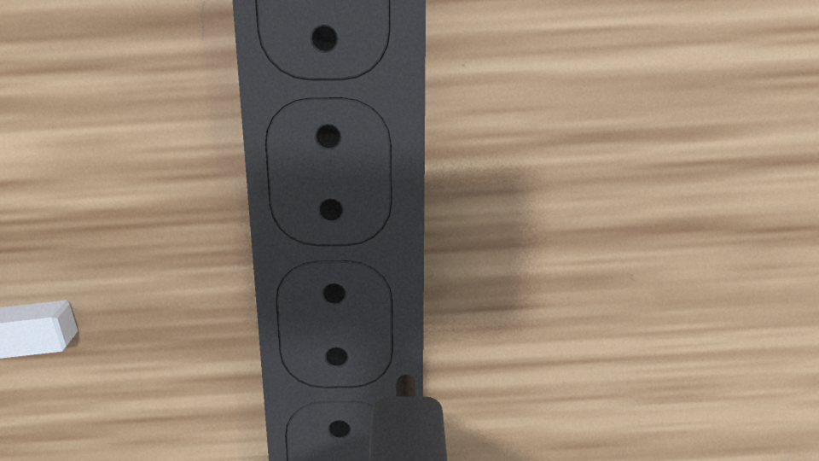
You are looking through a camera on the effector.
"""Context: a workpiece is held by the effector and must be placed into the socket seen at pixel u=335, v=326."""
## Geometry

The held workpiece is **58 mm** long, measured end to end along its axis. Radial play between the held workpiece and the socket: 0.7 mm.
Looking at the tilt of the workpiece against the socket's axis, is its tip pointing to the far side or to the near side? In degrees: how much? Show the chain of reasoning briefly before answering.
If it were straight, the workpiece would be seen about 35° from end-on
It's seen about 35° from end-on
Its tail end leans 35 - 35 = 0°
Final answer: 0°

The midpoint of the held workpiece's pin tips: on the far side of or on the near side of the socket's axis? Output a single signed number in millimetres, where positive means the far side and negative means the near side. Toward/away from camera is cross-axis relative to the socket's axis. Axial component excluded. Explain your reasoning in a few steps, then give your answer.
Tip at (406,416), socket at (335,326)
Gap along the axis ≈ 32.7 mm
Pushed straight in, it lands at (404,346)
Its miss has a component of 15.5 px to the far side
Scale that way ≈ 3.29 px/mm
Offset = 15.5 / 3.29 = 4.7 mm
Final answer: 4.7

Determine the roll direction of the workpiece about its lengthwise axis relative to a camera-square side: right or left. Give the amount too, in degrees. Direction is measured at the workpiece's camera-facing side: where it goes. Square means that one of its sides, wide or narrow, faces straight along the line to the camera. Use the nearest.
1° right

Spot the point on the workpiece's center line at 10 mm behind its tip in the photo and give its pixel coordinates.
(406,443)

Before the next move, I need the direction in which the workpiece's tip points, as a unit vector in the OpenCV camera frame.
[-0.01, -0.36, 0.93]

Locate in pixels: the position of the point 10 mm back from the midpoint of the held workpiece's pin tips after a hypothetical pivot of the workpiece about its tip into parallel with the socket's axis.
(406,443)
